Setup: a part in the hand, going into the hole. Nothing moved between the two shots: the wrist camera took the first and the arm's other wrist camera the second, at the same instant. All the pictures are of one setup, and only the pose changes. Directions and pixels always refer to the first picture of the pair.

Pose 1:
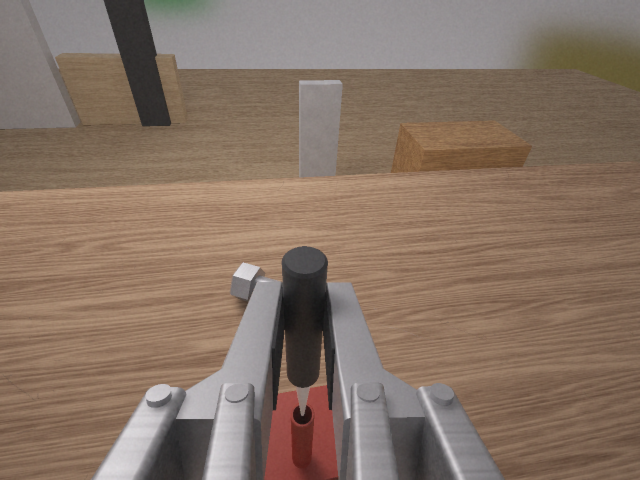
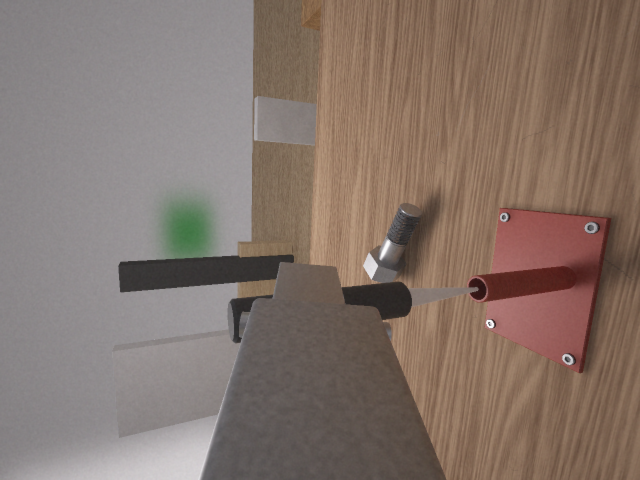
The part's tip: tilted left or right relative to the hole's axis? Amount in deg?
0 deg
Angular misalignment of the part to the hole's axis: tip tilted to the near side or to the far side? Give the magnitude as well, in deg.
0 deg
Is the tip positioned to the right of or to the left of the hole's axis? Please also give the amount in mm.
0 mm
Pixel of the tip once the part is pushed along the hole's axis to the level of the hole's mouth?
(302, 414)
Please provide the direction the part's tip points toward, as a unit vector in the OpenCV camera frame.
[-0.04, 0.76, 0.64]
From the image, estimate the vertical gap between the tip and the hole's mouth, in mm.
0 mm

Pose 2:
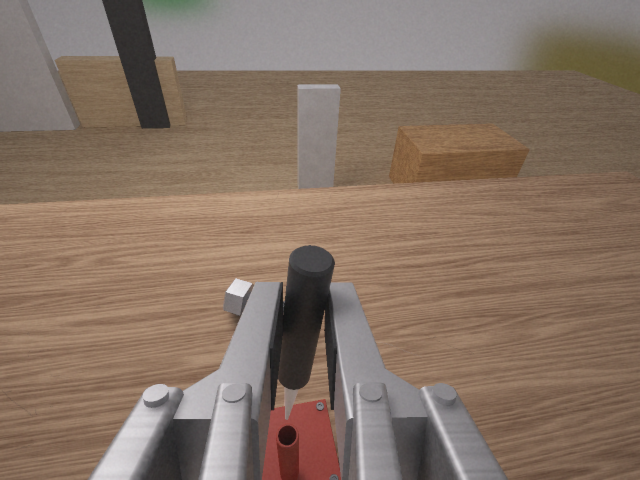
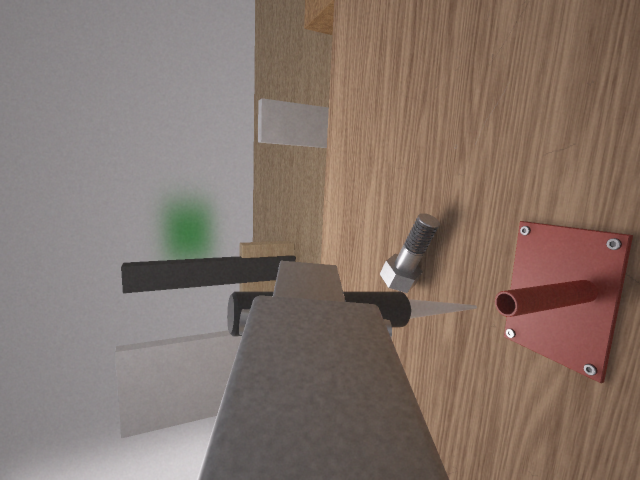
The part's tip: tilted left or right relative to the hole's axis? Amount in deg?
Left, 6 deg
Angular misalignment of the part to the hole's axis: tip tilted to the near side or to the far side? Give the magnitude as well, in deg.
Near side, 1 deg
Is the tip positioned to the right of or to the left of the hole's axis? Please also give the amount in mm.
0 mm
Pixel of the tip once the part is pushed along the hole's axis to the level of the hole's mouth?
(287, 432)
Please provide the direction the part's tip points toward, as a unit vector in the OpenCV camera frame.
[-0.13, 0.77, 0.62]
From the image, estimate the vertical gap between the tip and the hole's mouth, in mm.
19 mm
